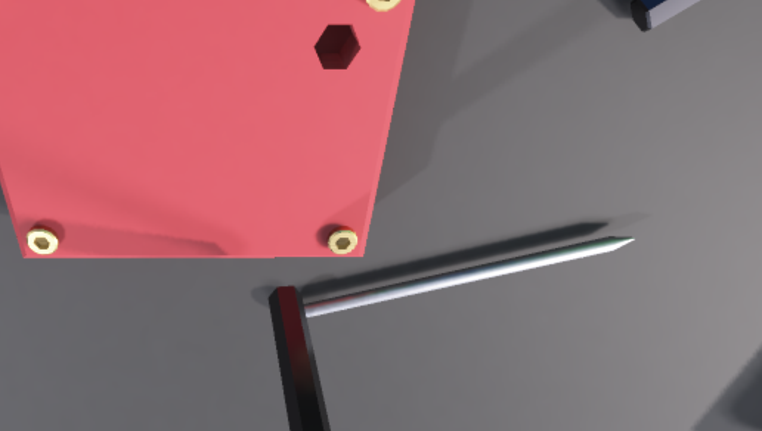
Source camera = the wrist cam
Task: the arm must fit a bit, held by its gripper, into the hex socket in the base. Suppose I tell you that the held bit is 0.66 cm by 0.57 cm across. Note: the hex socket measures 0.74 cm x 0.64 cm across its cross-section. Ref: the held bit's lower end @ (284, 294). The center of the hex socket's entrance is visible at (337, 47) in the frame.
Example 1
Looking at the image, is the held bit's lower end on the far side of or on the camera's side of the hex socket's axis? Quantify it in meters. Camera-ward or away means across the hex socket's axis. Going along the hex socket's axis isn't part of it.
0.038 m to the far side
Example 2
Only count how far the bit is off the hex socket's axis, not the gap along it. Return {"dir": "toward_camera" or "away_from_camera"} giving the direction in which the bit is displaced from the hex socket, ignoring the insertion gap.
{"dir": "away_from_camera"}
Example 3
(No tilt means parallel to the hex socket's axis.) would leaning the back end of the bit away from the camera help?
no
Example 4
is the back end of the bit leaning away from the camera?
yes
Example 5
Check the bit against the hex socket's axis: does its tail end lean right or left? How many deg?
1 degree right
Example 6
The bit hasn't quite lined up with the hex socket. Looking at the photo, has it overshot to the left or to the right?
It has overshot to the left.
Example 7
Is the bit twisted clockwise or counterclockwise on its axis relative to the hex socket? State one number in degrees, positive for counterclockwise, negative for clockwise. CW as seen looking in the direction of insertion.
+3
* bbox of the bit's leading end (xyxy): [268, 284, 300, 305]
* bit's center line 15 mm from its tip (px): (296, 356)
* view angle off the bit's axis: 48 degrees
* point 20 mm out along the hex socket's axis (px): (362, 97)
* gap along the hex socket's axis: 0.008 m
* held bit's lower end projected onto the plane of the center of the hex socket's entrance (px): (280, 269)
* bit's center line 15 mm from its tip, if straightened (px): (292, 349)
